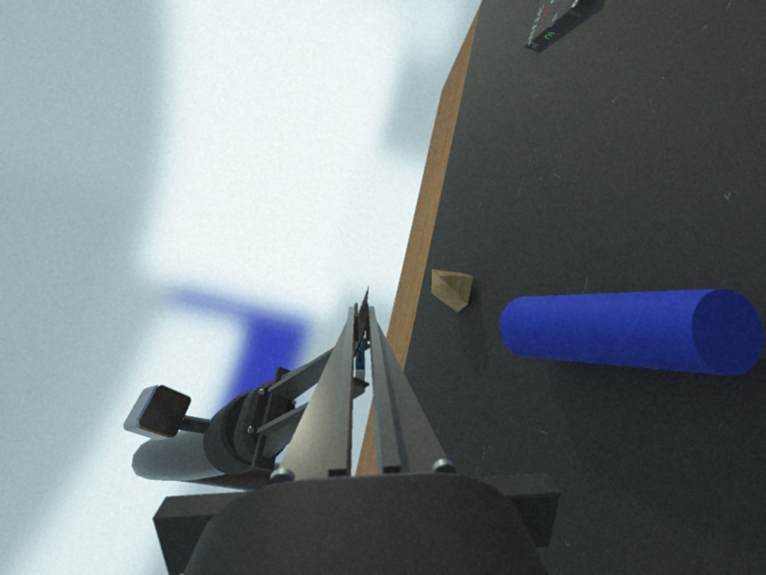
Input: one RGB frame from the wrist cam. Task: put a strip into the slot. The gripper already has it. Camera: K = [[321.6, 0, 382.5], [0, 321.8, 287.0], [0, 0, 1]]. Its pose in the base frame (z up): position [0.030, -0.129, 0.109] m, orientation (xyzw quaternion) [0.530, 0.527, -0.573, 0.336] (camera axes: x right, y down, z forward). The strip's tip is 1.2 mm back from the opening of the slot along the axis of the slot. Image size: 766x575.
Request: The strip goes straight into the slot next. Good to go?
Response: Not yet. Swing the strip's tail end 3 degrees to the left, pivoting on its tip. Twist it 16 degrees anticlockwise, as seen from its tail end. Then guide it straight in.
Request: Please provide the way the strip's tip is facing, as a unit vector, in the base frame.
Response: [0.55, -0.82, -0.16]
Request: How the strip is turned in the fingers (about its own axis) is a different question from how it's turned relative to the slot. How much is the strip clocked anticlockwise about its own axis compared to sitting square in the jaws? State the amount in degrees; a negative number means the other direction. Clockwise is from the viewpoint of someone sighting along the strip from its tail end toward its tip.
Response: -16
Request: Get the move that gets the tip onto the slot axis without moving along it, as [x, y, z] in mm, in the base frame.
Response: [0.1, 0.1, 0.0]
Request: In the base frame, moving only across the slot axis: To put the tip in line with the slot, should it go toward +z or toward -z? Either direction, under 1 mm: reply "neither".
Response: neither
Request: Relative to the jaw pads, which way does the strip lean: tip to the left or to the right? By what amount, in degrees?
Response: 4 degrees left
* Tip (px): [360, 347]
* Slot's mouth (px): [359, 348]
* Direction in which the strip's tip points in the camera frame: [-0.10, 0.73, 0.67]
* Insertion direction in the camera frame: [-0.05, 0.74, 0.67]
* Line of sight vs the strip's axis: 37 degrees
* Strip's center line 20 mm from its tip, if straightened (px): [360, 327]
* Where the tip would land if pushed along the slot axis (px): [360, 348]
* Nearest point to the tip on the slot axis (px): [359, 347]
